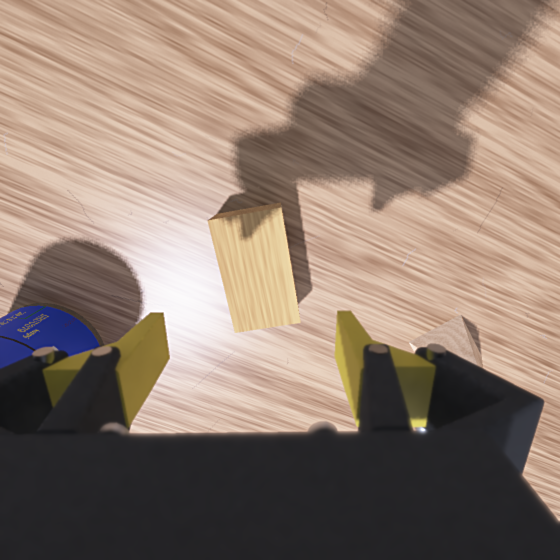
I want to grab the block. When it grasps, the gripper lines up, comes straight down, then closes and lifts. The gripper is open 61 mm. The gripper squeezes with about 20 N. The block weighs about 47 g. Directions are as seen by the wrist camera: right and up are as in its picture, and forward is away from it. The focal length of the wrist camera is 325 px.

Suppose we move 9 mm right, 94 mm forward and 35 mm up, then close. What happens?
A finger hits the block on the way in.

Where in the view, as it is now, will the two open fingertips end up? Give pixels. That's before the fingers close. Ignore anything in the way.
(231, 256) and (325, 255)

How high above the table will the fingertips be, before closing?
0 mm
